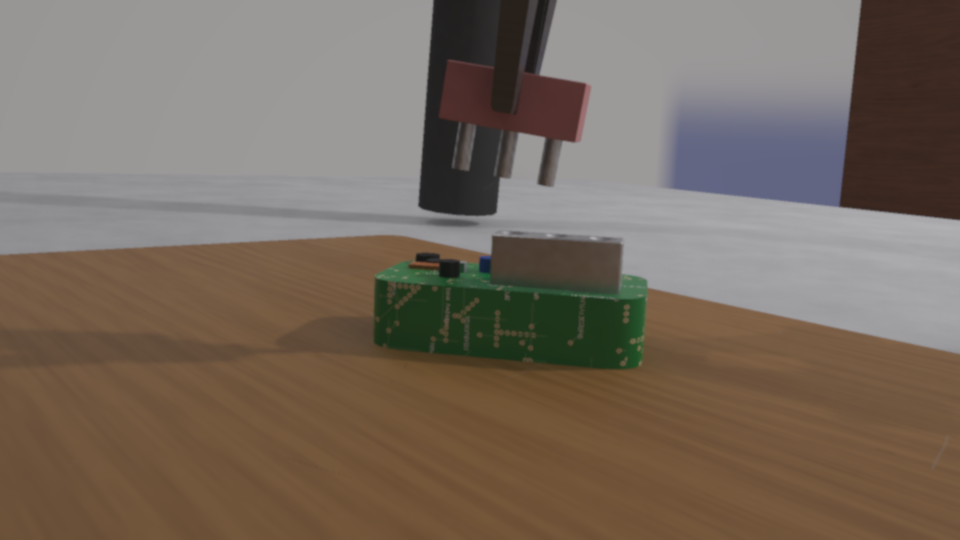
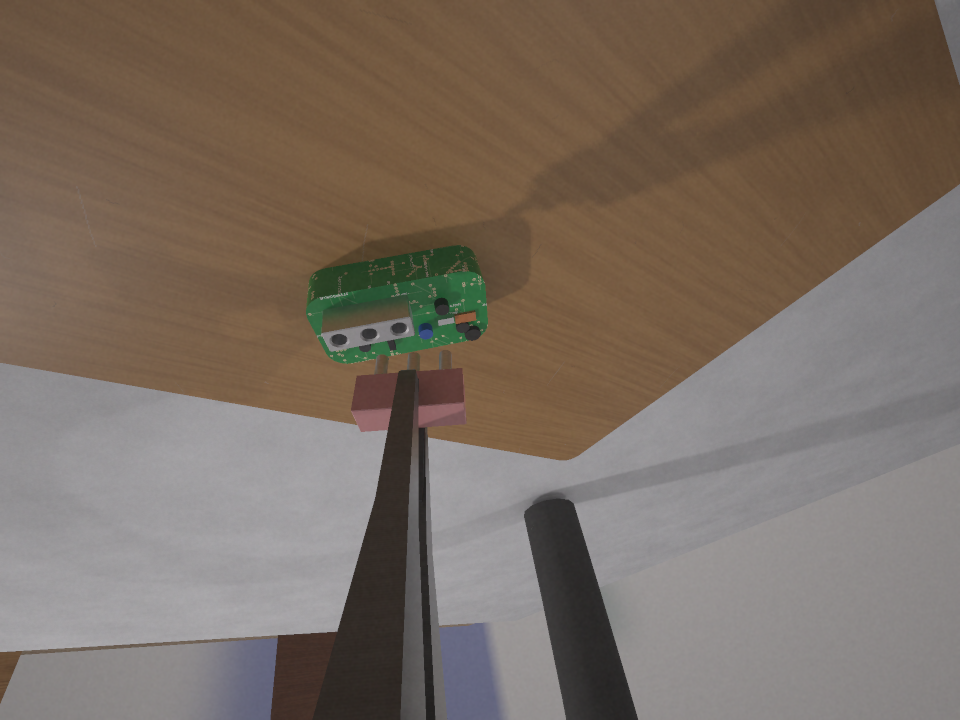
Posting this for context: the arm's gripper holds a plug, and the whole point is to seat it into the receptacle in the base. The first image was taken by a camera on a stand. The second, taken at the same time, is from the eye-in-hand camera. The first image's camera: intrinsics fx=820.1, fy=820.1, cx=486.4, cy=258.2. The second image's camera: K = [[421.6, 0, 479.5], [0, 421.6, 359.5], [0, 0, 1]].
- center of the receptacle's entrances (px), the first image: (558, 235)
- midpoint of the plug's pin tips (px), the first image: (502, 177)
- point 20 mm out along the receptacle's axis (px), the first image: (562, 161)
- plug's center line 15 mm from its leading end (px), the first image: (512, 122)
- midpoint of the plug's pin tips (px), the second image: (414, 356)
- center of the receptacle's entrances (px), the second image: (369, 335)
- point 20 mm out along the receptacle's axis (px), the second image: (371, 373)
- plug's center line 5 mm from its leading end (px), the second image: (413, 366)
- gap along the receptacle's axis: 15.0 mm
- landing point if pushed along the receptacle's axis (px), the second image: (410, 328)
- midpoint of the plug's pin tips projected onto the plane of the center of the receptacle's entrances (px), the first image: (499, 231)
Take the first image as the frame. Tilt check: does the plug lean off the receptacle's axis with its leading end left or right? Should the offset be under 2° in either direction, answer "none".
left
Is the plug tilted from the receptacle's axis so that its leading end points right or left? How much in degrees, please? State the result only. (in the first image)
left, 7°
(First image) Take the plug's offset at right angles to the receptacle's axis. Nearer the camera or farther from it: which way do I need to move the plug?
Nearer the camera.
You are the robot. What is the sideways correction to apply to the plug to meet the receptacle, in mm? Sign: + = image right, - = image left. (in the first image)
+16.0 mm
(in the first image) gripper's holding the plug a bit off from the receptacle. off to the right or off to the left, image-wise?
to the left
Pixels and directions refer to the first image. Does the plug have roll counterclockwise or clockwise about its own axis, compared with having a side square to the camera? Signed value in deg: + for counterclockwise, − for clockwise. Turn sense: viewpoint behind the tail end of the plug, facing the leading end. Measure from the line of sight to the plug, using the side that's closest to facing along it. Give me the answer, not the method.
-11
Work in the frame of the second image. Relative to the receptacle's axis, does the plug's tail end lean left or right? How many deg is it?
left, 8°
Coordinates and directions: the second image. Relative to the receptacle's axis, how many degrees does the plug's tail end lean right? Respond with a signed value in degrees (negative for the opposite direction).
-8
